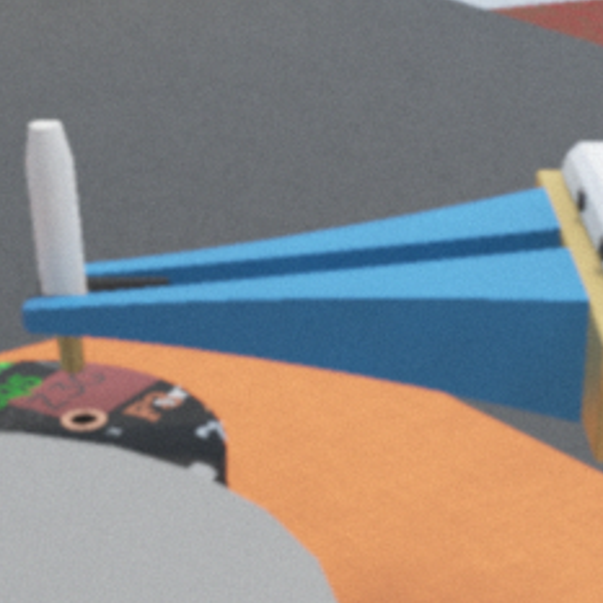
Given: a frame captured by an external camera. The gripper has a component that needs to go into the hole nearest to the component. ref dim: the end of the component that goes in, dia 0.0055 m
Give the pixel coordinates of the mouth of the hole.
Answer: (83, 419)
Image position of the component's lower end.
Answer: (73, 370)
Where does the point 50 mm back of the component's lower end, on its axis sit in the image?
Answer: (45, 131)
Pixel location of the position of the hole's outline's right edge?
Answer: (98, 418)
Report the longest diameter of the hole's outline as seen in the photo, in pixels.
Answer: 29 px
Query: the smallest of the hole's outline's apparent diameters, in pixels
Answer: 12 px
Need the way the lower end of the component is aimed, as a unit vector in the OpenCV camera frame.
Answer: [0.02, 0.86, 0.51]
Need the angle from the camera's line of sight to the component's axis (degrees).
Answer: 69°
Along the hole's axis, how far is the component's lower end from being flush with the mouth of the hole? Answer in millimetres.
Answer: 13.8 mm
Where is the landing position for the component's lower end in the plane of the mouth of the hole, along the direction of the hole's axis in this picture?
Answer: (79, 428)
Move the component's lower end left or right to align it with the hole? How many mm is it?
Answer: Right, 1.2 mm
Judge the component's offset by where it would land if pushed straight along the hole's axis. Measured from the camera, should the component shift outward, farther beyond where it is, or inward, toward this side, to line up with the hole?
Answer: Outward
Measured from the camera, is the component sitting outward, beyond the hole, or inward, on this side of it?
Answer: Inward
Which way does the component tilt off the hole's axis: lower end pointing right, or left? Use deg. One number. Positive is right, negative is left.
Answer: 1
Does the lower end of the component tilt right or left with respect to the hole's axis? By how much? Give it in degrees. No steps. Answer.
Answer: Right, 1°
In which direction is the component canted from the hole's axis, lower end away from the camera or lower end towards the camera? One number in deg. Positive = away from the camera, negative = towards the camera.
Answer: -2
